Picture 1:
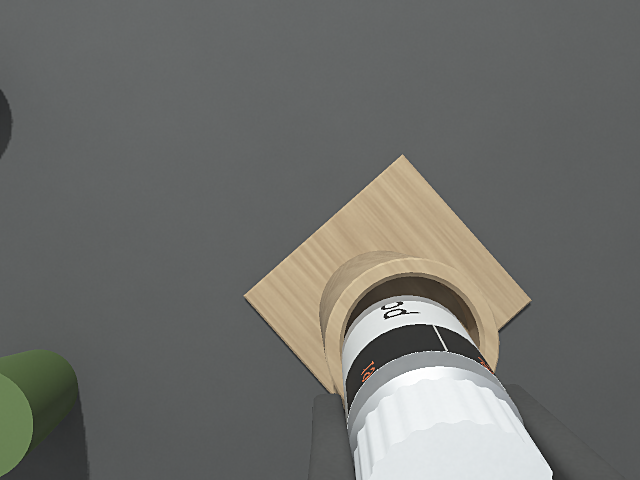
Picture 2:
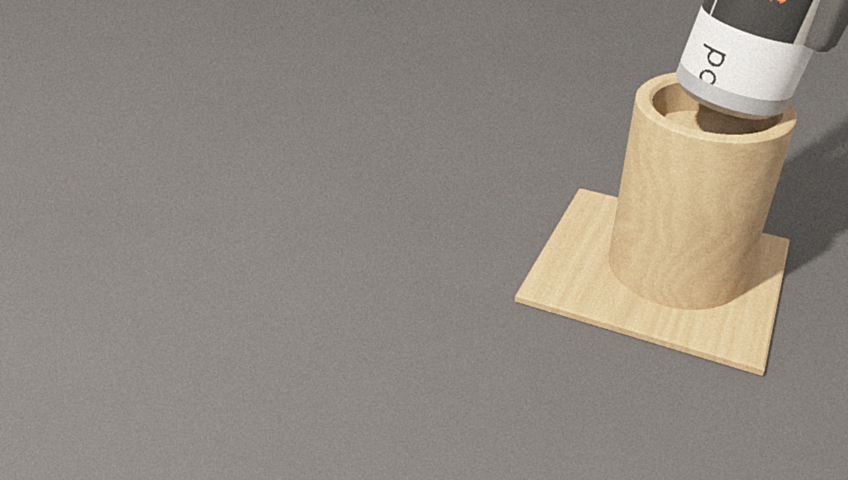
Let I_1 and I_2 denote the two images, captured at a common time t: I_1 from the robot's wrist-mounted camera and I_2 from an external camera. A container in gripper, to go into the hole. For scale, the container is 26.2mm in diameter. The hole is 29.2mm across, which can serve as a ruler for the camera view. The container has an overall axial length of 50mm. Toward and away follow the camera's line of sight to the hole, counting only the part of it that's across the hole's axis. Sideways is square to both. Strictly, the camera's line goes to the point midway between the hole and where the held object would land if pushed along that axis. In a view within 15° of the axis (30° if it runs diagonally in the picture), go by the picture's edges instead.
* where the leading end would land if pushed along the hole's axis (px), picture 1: [402, 350]
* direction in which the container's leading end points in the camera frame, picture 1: [0.01, -0.19, 0.98]
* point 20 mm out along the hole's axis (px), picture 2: [733, 23]
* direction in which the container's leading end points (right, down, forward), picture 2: [-0.19, 0.82, 0.54]
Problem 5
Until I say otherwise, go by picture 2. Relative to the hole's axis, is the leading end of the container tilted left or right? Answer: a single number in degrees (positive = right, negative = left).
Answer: -9.1
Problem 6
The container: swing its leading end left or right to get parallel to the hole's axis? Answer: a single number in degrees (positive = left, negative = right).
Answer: -9.1
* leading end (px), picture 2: [726, 97]
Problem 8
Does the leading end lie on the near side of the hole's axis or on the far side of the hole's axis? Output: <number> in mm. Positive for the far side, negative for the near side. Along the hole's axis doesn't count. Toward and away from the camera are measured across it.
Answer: -0.8
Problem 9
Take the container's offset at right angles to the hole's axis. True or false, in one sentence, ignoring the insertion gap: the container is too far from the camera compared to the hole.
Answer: False, it is not too far from the camera.
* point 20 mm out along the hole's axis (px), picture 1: [433, 367]
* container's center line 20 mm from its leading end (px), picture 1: [419, 398]
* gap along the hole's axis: 2.3 mm
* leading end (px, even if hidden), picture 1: [404, 353]
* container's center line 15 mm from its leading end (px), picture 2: [752, 37]
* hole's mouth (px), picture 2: [714, 103]
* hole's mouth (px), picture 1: [412, 345]
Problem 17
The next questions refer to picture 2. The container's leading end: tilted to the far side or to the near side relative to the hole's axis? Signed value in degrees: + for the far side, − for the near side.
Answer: -6.6
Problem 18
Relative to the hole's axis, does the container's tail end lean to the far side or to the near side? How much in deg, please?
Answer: 6.6° to the far side
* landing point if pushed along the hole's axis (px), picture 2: [724, 106]
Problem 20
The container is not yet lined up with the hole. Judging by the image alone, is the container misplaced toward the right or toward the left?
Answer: Toward the right
